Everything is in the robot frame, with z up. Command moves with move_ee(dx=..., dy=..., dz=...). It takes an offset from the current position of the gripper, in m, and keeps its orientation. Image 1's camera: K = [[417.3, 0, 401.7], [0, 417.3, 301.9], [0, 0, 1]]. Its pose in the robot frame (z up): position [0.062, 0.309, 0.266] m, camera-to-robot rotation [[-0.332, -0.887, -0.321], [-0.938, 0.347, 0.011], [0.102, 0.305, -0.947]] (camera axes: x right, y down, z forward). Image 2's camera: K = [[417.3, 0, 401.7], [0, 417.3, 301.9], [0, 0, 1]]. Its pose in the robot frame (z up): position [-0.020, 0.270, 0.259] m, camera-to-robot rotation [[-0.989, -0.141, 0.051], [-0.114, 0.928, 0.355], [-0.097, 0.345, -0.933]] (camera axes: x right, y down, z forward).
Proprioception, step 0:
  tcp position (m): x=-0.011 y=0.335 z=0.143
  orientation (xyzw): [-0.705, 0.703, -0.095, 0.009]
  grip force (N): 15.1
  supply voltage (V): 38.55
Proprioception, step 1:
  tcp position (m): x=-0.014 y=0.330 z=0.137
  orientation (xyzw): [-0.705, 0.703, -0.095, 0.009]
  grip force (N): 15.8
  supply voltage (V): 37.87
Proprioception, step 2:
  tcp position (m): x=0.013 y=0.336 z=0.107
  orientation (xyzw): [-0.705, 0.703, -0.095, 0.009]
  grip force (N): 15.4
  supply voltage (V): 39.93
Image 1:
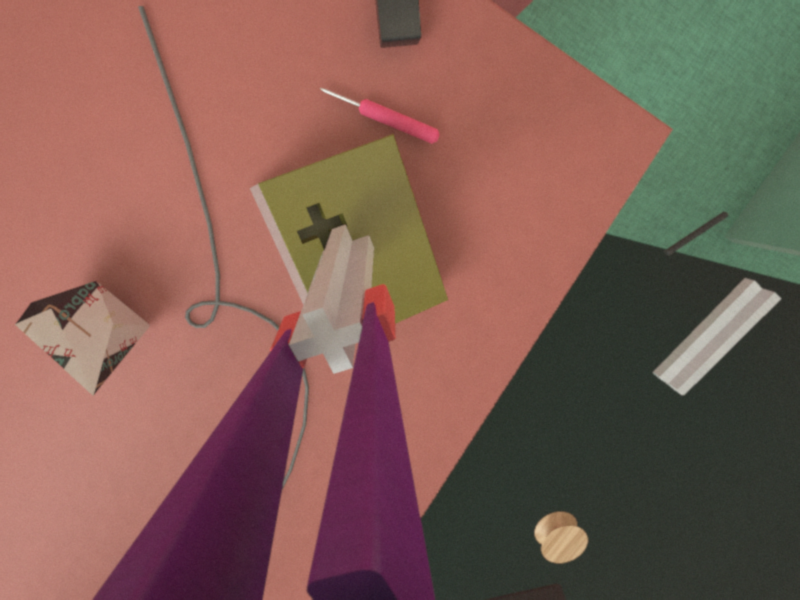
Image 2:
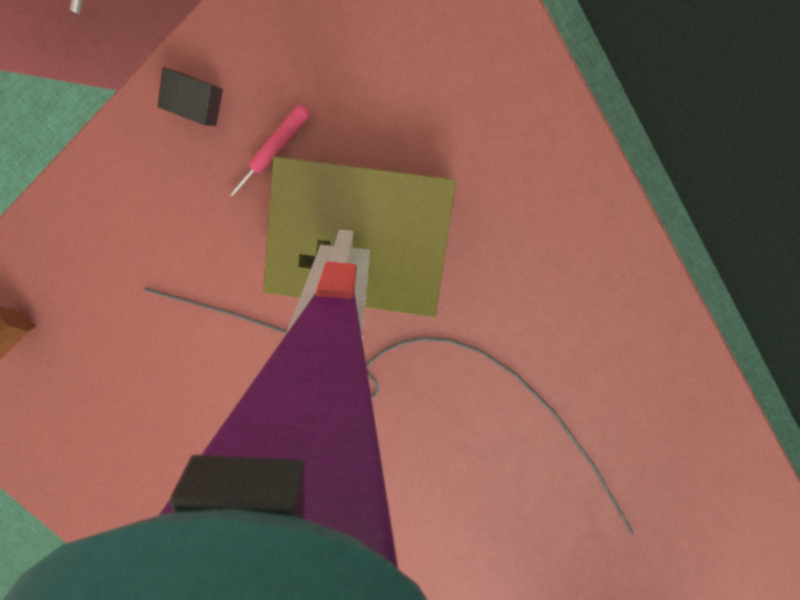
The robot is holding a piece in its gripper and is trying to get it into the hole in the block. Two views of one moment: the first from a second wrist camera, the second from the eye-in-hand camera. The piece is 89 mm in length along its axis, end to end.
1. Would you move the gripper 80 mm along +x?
move_ee(dx=0.080, dy=0.000, dz=0.000)

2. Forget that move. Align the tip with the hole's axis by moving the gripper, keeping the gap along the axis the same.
move_ee(dx=0.014, dy=0.008, dz=0.002)
